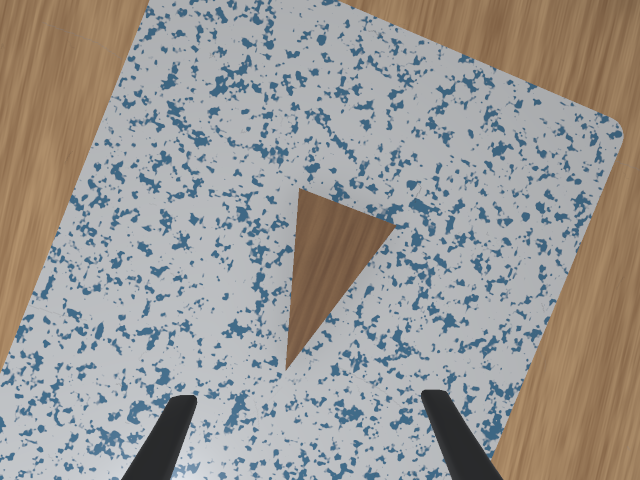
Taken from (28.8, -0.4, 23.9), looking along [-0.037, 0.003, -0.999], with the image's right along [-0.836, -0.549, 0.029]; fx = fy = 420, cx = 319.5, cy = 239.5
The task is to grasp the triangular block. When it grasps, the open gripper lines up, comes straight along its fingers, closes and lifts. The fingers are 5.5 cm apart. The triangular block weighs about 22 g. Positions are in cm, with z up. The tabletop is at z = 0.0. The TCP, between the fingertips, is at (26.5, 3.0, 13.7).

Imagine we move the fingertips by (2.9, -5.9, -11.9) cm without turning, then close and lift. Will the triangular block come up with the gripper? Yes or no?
No
